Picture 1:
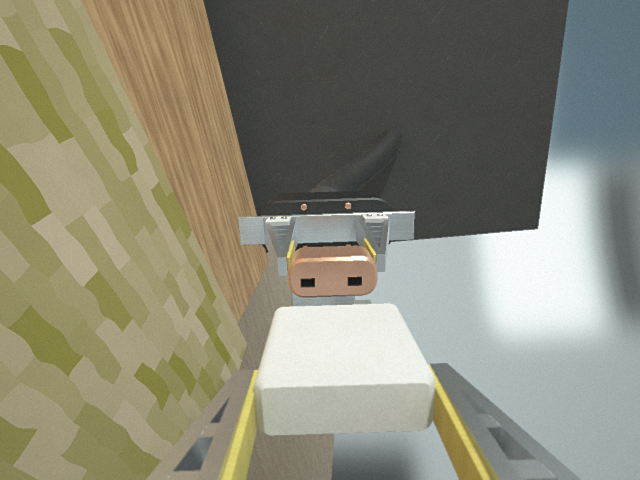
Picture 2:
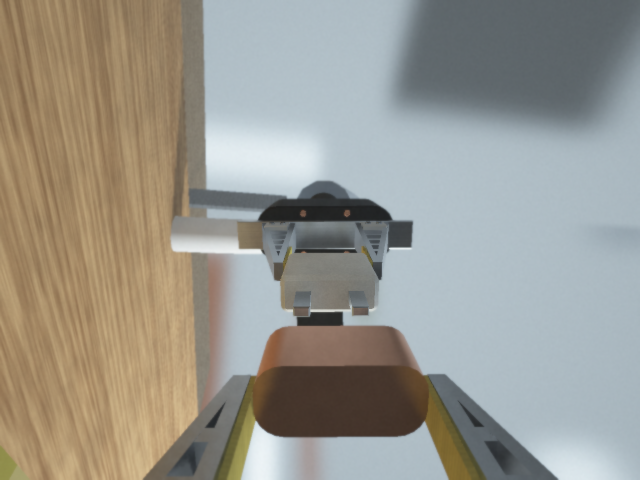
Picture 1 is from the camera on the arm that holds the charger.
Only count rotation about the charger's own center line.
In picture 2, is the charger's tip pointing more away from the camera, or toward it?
Toward
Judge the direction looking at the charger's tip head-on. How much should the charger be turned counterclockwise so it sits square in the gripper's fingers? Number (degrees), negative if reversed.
0.0
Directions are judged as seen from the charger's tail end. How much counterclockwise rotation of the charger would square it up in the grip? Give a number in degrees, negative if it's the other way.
0.0
